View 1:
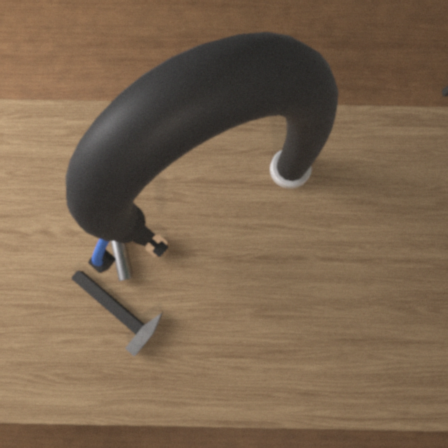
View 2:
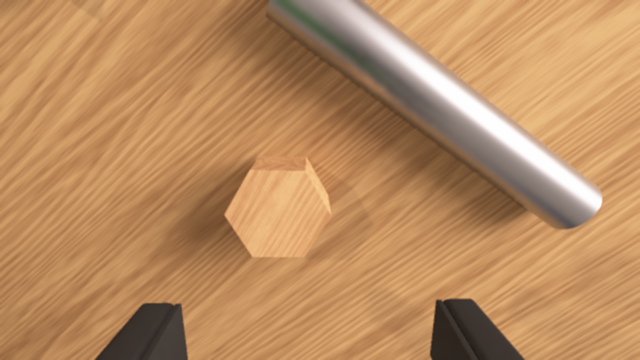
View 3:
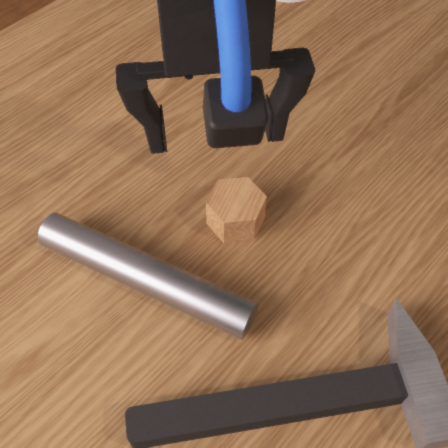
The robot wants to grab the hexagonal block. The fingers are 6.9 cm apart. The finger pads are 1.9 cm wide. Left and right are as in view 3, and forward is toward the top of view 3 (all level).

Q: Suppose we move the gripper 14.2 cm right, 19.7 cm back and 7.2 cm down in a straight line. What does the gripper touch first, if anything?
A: Nothing
